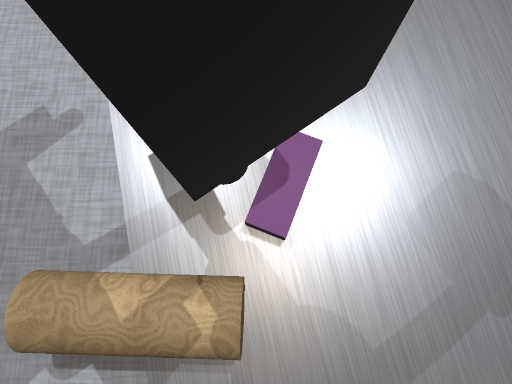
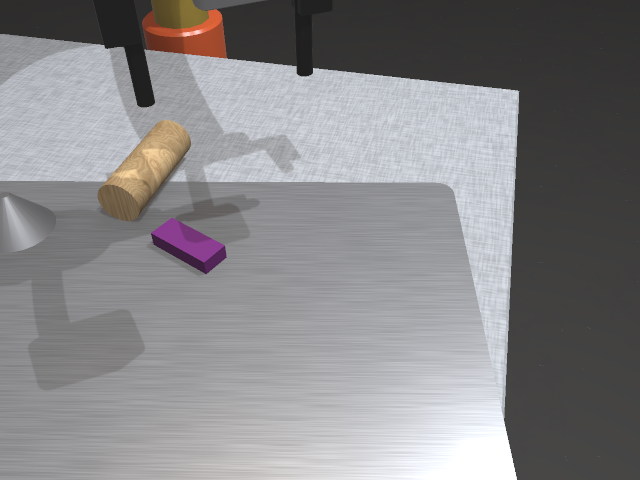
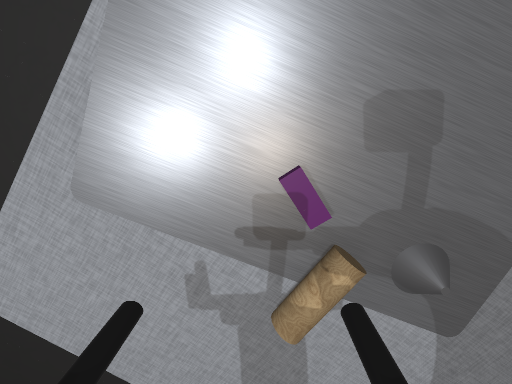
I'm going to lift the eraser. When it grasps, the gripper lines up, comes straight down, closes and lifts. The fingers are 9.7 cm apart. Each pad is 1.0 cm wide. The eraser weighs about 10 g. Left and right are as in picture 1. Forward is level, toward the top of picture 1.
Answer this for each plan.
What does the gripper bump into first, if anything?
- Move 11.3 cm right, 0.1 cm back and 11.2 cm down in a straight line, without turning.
The table
